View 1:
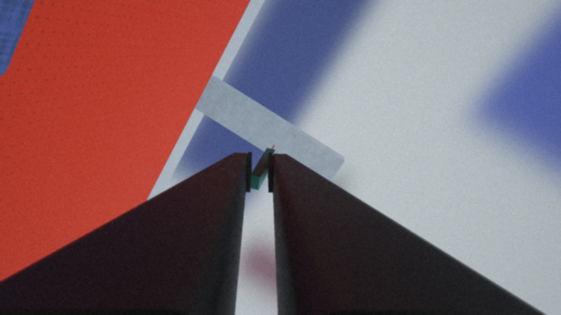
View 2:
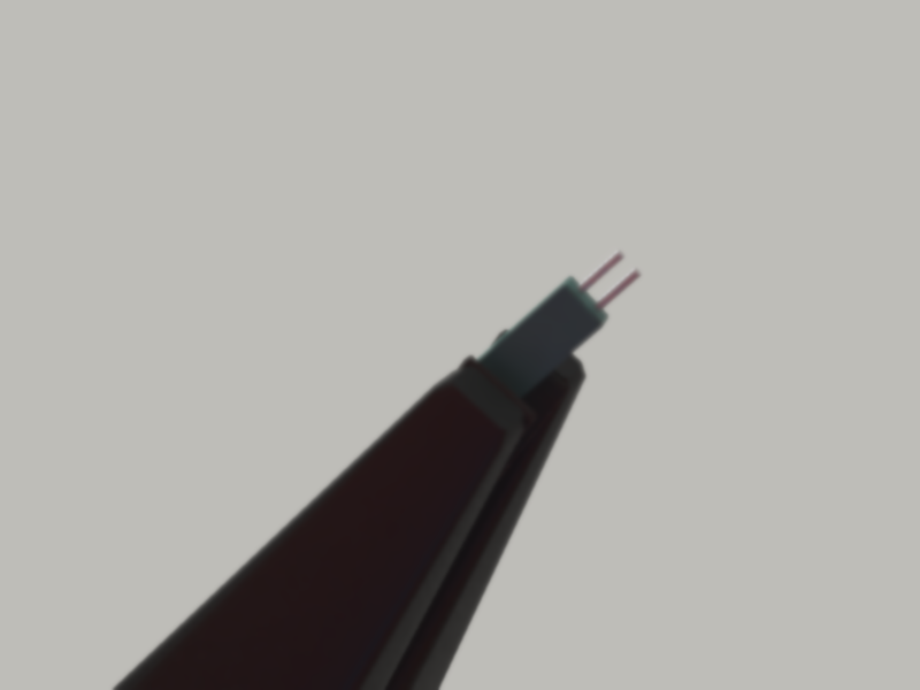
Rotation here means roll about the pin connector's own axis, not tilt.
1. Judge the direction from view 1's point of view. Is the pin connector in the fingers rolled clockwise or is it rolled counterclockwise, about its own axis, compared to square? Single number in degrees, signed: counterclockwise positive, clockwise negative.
-6.5

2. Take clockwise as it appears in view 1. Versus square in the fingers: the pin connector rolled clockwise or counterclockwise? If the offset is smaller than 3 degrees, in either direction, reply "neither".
Clockwise

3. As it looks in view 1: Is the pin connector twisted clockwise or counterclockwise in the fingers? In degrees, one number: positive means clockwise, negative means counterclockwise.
+6.5

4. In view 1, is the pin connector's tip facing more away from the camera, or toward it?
Away
